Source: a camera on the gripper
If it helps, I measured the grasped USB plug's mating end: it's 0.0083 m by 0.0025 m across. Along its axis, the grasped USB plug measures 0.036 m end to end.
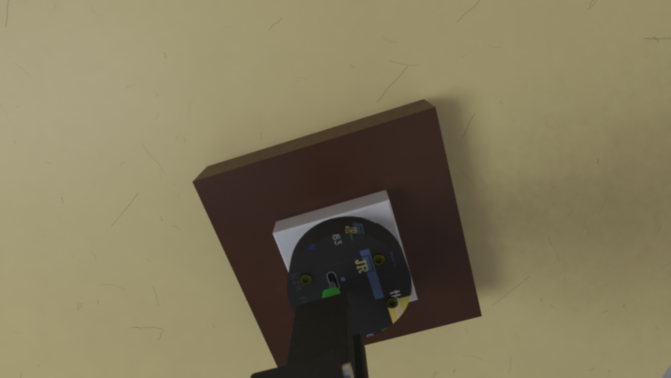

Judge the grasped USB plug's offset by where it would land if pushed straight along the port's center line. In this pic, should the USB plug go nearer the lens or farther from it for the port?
Nearer

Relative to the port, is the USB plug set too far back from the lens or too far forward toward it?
Too far back from the lens, 2 mm.

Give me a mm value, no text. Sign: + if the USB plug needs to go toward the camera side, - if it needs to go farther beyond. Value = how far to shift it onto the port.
2
